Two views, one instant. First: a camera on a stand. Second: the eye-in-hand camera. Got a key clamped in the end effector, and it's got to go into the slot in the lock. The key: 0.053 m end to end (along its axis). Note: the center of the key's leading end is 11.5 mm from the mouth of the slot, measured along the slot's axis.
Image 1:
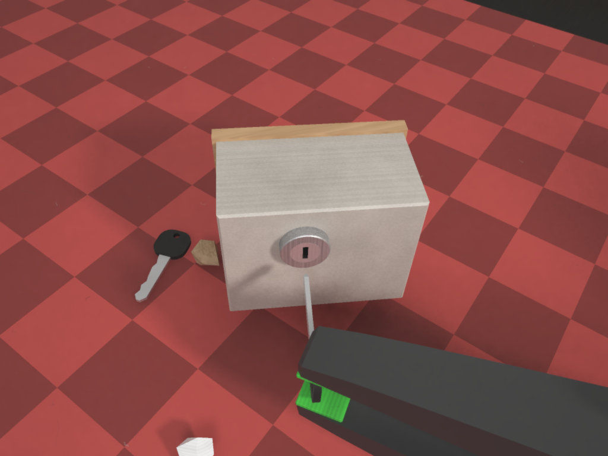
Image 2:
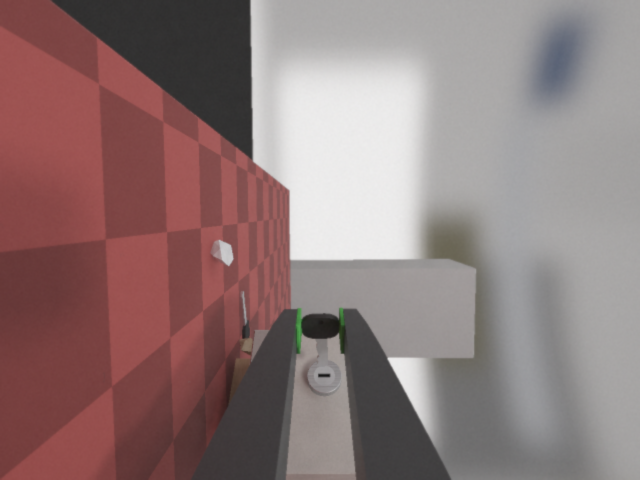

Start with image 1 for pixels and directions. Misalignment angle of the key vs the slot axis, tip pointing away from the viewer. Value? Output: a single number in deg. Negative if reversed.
-1.3

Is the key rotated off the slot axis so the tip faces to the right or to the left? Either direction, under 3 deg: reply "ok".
ok

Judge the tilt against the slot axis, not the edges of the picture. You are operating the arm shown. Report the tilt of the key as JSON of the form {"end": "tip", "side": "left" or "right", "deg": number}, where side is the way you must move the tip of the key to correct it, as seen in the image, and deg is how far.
{"end": "tip", "side": "left", "deg": 2.1}

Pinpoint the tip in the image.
(305, 275)

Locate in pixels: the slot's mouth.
(305, 252)

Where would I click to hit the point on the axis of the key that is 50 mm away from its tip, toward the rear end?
(316, 388)

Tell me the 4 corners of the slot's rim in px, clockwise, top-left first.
(302, 247), (308, 246), (307, 258), (302, 258)

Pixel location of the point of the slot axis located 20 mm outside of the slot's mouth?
(310, 290)

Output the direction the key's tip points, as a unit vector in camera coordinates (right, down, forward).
[-0.08, -0.76, 0.65]

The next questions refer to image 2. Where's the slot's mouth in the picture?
(324, 375)

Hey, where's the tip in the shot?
(322, 365)

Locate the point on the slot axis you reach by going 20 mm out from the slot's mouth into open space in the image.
(324, 360)

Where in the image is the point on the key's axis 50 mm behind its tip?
(319, 319)

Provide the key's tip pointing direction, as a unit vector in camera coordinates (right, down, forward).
[0.03, 0.72, 0.70]

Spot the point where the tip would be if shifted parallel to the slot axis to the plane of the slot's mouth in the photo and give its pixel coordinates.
(322, 373)

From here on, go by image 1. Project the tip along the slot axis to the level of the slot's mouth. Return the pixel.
(302, 254)
